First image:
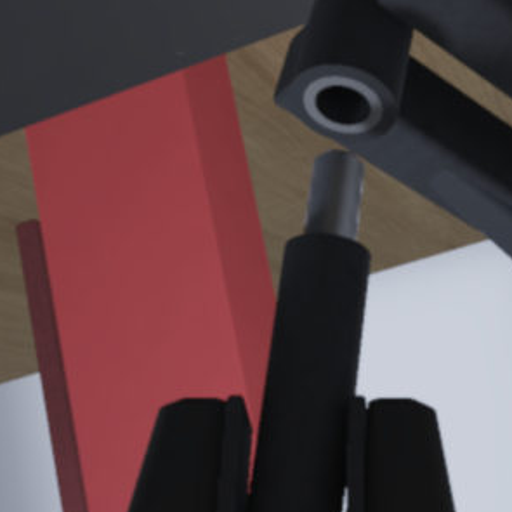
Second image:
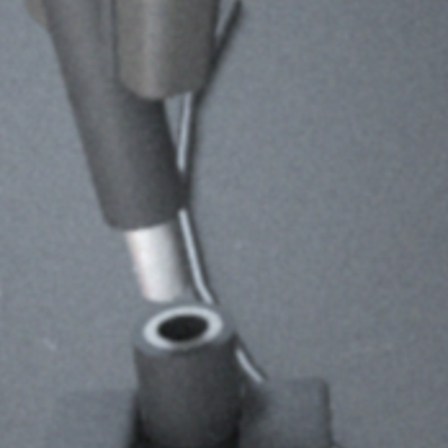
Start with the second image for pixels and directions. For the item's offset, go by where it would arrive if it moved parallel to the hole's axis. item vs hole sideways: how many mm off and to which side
1.2 mm, left
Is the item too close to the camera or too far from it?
Too close
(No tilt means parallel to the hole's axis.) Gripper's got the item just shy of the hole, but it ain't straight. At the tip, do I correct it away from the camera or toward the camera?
Toward
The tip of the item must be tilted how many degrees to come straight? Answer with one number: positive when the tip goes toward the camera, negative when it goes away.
+7°
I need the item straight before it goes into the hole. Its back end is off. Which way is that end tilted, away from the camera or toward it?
Toward the camera.
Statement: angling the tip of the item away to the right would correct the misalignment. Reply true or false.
false
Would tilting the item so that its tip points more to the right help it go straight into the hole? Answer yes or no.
no
